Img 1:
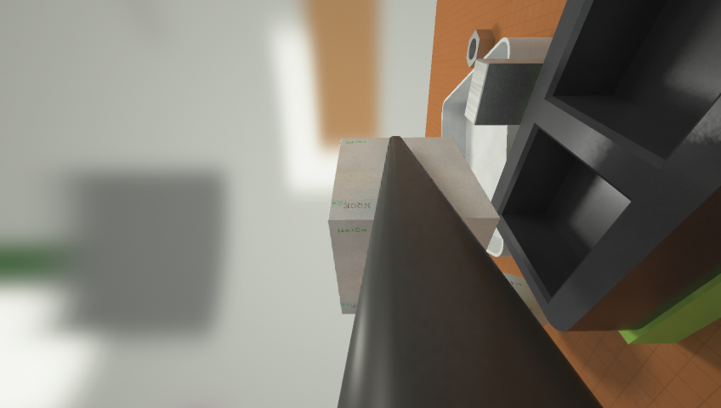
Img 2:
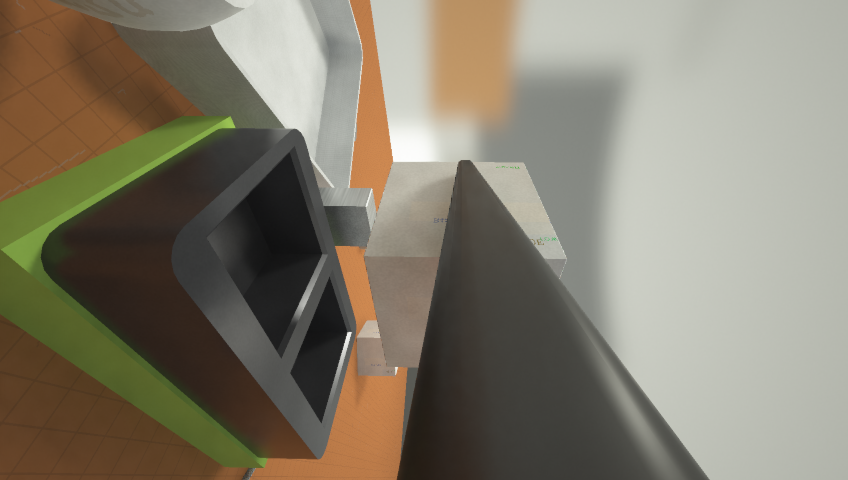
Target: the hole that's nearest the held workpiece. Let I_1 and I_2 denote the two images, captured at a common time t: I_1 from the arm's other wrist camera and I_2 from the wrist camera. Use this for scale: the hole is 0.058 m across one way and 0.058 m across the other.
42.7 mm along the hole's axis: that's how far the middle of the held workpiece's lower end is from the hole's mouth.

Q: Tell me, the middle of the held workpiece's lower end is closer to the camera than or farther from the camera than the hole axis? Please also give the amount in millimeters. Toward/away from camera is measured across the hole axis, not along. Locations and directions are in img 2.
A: closer, 5.2 mm
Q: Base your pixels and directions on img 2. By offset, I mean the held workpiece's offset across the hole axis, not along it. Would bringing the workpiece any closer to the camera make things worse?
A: Yes
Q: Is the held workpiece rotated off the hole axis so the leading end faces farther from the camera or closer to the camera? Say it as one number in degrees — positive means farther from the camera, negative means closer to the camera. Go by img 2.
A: 0
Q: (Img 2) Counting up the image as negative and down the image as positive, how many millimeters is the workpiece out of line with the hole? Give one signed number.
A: +4.3 mm
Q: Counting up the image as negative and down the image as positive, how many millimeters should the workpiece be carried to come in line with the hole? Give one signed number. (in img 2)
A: -4.3 mm
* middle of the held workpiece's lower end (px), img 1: (456, 221)
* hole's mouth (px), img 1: (540, 210)
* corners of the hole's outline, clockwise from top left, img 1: (534, 127), (625, 201), (547, 297), (498, 214)
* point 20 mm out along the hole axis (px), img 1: (499, 211)
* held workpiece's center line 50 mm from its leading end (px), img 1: (347, 223)
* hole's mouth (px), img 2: (288, 248)
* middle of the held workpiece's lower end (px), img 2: (389, 260)
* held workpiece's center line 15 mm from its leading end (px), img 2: (427, 261)
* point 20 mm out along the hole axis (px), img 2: (336, 249)
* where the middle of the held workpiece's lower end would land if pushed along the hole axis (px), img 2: (281, 259)
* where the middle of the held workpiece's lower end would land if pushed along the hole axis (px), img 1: (548, 220)
